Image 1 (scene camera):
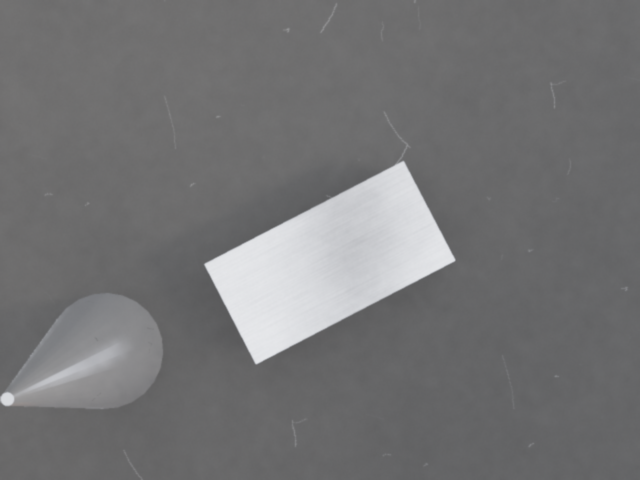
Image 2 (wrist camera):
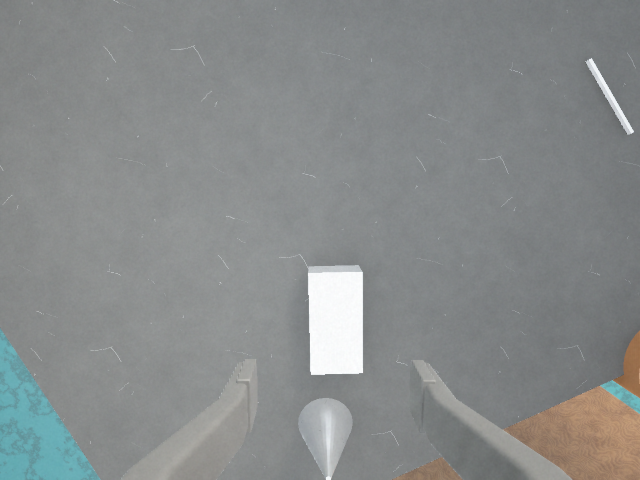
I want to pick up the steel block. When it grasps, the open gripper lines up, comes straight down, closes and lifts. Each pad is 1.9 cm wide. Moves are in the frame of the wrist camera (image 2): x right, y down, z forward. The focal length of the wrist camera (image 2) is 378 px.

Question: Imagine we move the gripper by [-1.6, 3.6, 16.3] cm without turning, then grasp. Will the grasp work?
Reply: No.

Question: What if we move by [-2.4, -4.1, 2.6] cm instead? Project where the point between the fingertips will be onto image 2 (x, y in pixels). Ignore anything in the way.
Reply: [283, 280]

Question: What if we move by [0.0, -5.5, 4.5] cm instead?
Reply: [330, 251]
